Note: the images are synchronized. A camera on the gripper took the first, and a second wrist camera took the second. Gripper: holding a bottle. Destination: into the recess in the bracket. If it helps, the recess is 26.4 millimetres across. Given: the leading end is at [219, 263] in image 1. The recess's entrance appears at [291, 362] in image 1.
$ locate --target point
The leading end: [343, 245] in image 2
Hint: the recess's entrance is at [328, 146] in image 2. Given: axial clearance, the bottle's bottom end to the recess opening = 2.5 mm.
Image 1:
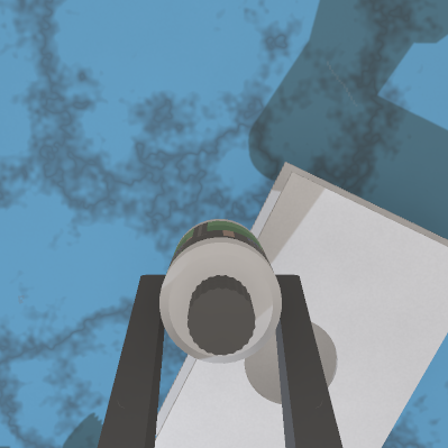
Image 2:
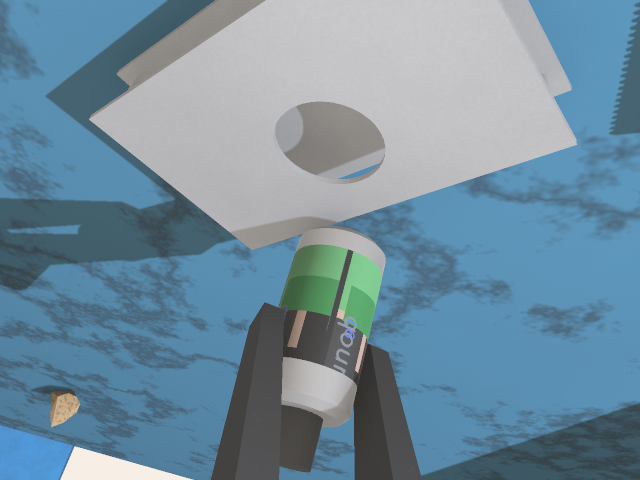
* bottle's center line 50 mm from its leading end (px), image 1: [220, 308]
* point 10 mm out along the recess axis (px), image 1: [295, 379]
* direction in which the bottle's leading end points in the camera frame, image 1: [-0.01, -0.05, 1.00]
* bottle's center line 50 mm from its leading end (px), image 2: [295, 424]
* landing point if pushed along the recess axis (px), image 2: [345, 238]
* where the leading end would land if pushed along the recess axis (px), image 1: [219, 260]

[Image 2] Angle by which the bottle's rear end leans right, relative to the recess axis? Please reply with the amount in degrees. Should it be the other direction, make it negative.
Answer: -3

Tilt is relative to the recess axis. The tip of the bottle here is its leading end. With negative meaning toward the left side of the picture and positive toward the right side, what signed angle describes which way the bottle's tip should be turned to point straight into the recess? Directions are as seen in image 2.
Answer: -3°

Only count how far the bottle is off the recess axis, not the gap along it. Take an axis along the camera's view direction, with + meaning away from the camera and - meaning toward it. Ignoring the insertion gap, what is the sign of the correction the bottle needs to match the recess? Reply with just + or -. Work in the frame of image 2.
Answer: -

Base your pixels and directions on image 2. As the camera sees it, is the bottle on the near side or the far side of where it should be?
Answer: the far side

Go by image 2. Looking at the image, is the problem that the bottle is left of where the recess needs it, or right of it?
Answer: It's right of it.

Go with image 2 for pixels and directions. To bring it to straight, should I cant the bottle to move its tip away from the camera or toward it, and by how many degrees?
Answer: Tip away from the camera, 7°
